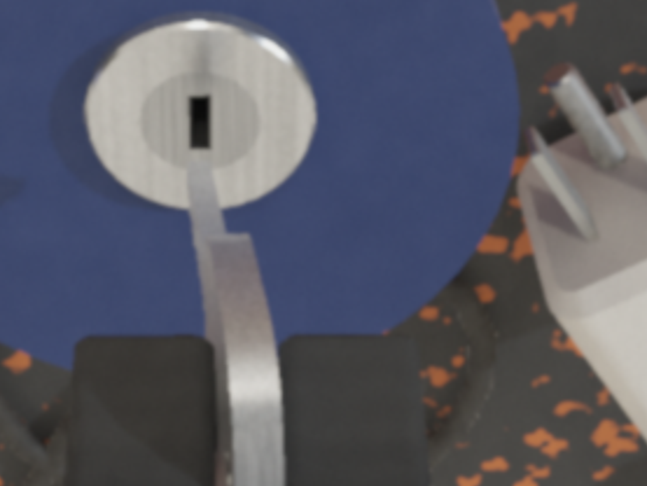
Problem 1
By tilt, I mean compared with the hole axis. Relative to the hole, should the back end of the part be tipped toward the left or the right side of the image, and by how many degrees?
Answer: Toward the left side, 6 degrees

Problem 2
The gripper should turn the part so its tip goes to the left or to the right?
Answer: So the tip goes to the right.

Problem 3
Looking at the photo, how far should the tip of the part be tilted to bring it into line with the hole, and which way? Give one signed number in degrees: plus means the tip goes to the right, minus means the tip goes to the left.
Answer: 6°

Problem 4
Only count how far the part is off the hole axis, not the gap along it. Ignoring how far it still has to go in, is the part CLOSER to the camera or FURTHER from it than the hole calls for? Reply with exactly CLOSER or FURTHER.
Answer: FURTHER

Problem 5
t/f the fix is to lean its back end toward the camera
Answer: false

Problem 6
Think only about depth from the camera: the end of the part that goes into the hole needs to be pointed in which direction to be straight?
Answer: Toward the camera
